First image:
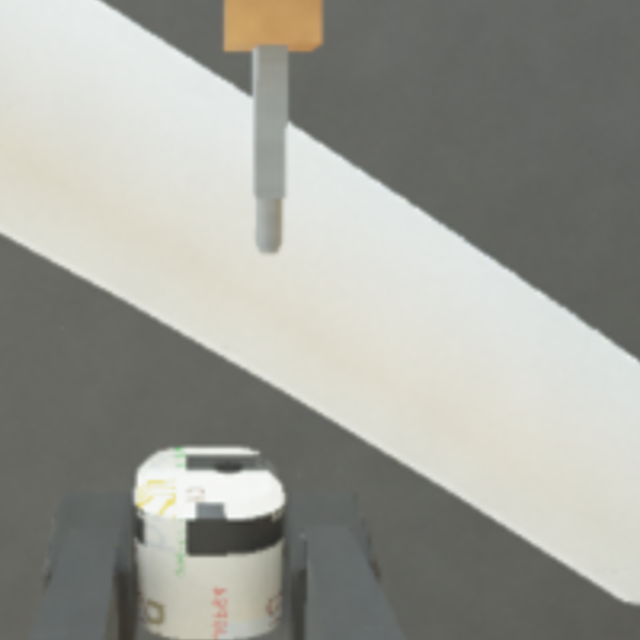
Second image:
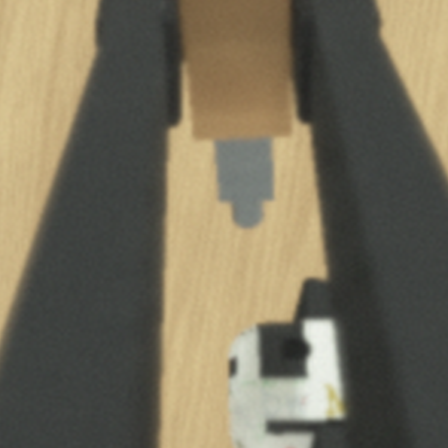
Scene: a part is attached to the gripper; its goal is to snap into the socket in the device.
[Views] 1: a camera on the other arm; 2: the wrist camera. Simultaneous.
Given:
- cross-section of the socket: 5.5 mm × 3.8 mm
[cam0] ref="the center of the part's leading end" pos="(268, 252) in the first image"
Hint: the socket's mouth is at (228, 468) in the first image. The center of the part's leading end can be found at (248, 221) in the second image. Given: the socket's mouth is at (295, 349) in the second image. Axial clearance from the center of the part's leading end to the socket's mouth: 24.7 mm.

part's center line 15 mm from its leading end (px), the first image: (269, 121)
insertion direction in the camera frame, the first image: [0.00, 0.95, 0.32]
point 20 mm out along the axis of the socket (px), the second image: (298, 269)
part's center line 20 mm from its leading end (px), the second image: (242, 126)
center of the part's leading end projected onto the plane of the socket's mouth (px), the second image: (248, 322)
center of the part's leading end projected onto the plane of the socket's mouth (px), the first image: (266, 451)

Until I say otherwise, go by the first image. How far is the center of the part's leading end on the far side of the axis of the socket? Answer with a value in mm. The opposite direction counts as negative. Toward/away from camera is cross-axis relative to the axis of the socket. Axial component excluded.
7

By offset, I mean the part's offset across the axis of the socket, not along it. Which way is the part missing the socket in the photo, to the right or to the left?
It's missing it to the right.

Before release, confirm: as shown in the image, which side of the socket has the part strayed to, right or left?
Right

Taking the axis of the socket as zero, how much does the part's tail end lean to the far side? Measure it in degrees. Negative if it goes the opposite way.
2

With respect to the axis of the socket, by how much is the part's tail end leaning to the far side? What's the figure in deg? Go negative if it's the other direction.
2
